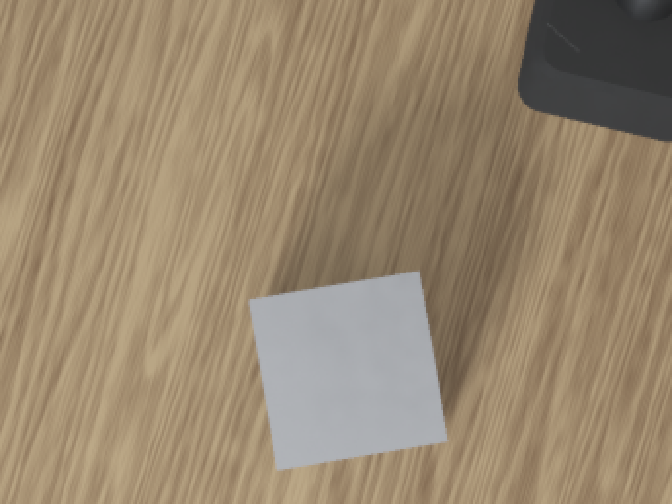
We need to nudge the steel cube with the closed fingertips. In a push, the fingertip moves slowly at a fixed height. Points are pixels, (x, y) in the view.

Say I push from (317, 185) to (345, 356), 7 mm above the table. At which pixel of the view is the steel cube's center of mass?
(347, 373)

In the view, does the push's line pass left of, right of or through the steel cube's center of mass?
Through it

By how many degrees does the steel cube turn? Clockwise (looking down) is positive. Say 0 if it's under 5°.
0
